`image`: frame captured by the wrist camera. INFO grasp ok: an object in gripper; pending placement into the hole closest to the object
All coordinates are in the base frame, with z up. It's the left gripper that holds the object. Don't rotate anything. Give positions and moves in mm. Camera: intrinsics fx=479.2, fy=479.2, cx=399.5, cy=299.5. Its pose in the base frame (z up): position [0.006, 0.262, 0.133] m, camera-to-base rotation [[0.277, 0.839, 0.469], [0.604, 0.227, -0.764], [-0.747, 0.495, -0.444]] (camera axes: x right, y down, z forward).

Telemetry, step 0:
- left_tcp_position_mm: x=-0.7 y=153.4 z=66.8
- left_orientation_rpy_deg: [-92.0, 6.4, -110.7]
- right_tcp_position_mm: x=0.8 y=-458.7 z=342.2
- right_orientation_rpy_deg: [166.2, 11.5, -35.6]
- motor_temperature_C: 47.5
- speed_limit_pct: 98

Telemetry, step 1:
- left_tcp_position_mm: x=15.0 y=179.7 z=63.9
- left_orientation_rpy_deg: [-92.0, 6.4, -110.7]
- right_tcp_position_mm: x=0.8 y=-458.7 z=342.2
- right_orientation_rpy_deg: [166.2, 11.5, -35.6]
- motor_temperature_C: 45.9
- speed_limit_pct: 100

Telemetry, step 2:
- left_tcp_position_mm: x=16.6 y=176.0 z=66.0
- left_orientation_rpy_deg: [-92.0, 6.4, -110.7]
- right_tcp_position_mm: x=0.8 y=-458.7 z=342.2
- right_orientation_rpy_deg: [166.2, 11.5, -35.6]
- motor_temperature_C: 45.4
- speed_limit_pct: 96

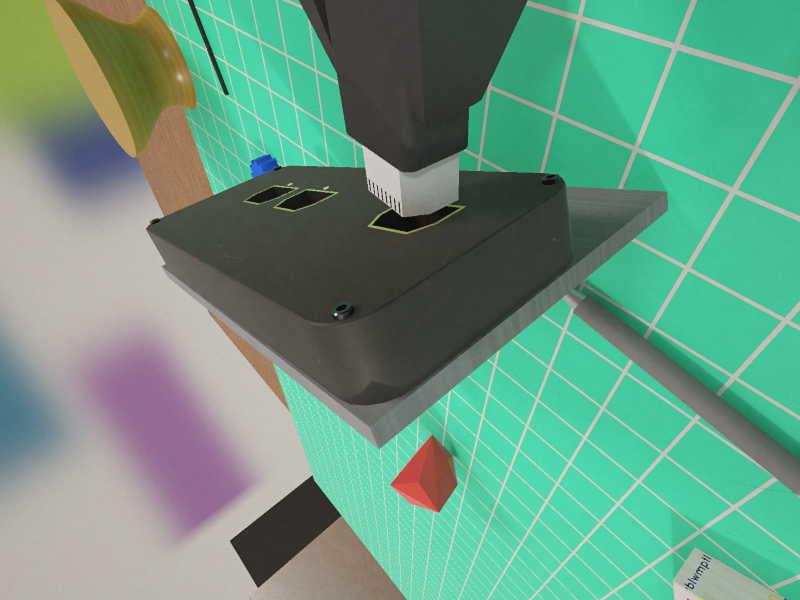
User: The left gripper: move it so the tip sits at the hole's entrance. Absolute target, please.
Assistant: x=22.6 y=175.1 z=66.8
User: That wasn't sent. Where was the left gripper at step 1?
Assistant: x=15.0 y=179.7 z=63.9
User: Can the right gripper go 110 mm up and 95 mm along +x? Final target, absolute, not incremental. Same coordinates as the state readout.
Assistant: x=95.8 y=-458.7 z=452.2
